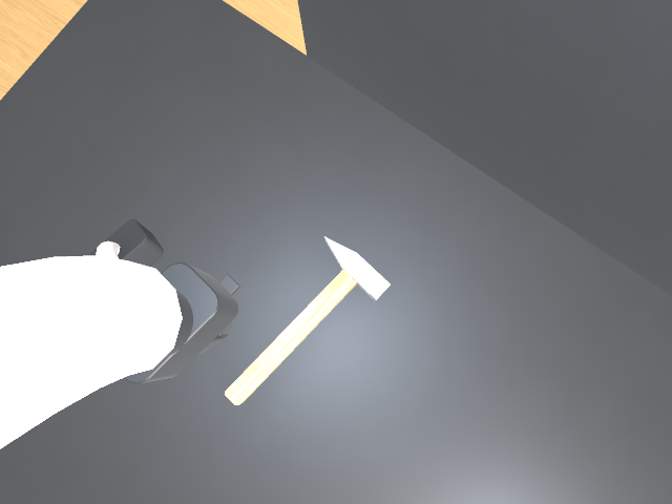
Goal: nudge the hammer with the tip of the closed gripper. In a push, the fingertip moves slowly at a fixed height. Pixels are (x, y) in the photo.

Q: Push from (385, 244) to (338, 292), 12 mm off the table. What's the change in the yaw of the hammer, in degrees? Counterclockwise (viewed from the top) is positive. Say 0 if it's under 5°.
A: 0
